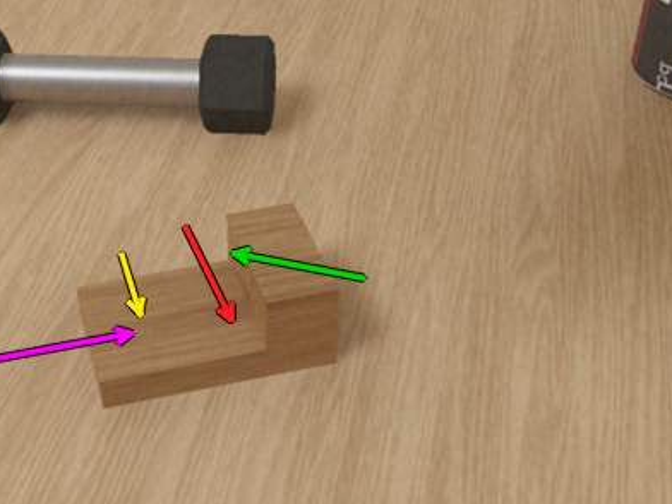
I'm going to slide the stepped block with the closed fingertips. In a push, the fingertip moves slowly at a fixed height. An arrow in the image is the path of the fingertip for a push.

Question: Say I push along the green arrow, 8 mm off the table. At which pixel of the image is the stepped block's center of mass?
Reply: (229, 307)

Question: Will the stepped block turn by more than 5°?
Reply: Yes
